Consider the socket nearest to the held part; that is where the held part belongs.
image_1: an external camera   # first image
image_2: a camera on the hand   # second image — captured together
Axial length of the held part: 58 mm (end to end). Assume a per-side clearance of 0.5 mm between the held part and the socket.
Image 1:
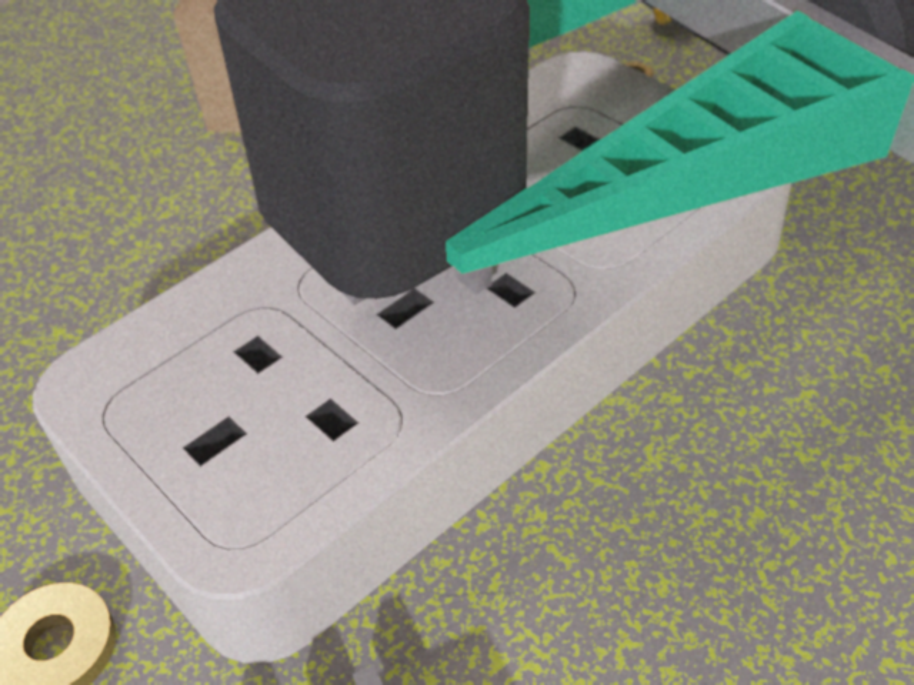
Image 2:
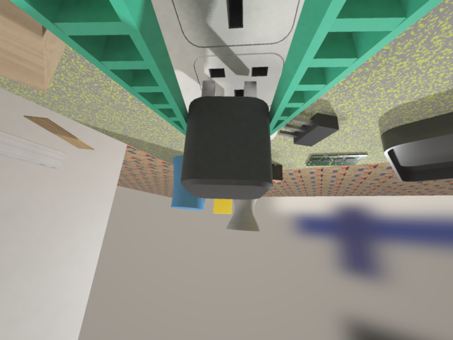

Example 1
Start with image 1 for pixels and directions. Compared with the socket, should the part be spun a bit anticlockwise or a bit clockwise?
anticlockwise
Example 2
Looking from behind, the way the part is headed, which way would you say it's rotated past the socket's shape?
Clockwise.
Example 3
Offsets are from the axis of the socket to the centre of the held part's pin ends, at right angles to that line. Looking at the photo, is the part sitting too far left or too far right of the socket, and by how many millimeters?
Too far left, 6.4 mm
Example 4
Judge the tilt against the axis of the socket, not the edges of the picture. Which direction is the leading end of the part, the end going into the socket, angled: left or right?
left
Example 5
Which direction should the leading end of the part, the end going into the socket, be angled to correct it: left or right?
right
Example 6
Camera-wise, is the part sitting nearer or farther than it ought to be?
farther
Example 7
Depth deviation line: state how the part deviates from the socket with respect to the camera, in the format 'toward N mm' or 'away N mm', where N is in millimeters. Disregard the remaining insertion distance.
away 2.1 mm
